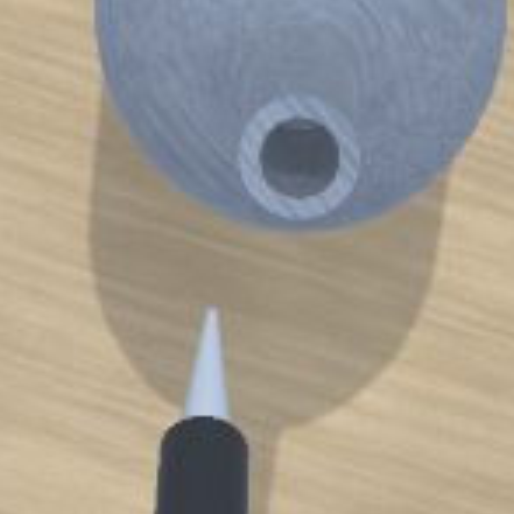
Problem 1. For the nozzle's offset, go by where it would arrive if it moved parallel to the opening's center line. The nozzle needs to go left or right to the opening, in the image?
Right
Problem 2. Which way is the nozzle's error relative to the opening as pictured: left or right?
Left
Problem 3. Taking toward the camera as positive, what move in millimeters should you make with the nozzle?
14.7 mm
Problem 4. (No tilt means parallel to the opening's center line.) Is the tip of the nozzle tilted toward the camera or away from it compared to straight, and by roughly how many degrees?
Toward the camera, 11°
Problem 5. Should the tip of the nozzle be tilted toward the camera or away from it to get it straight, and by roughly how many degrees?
Away from the camera, 11°
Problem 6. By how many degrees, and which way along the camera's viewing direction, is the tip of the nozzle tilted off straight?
11° toward the camera
